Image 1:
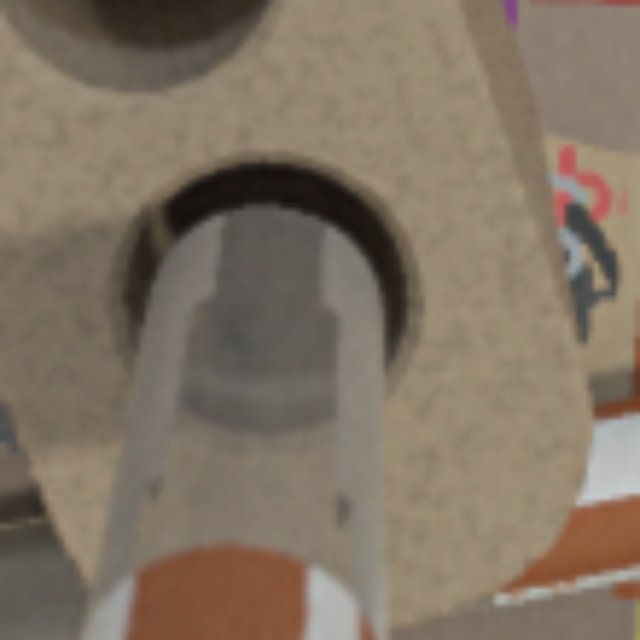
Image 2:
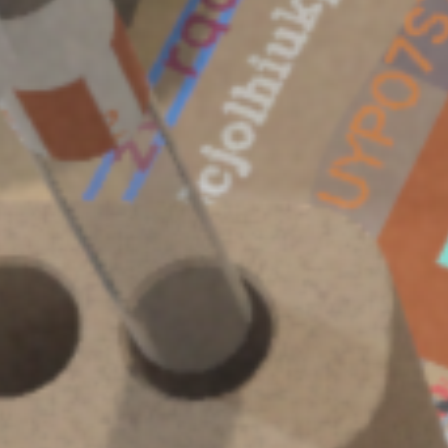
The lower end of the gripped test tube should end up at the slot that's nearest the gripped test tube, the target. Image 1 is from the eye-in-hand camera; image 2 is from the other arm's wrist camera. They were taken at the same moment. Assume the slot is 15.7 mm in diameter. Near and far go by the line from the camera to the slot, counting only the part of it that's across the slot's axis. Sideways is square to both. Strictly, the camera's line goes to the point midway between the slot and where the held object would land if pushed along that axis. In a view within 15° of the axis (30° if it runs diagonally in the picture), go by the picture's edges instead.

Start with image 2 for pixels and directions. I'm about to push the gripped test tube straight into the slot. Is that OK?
Yes. It's lined up and straight, so push it straight in.
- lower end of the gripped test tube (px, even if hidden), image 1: (265, 315)
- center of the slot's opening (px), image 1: (265, 305)
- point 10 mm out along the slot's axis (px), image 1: (259, 362)
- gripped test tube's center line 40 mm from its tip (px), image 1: (239, 594)
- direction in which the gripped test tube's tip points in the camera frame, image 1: [0.04, -0.39, 0.92]
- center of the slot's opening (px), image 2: (198, 329)
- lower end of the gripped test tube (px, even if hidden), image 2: (193, 320)
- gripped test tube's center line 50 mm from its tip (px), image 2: (78, 99)
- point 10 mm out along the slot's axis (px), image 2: (178, 291)
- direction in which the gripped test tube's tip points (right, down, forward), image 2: [-0.02, 0.29, 0.96]
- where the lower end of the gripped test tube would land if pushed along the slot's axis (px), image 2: (197, 328)
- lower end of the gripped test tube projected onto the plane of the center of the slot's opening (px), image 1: (267, 303)
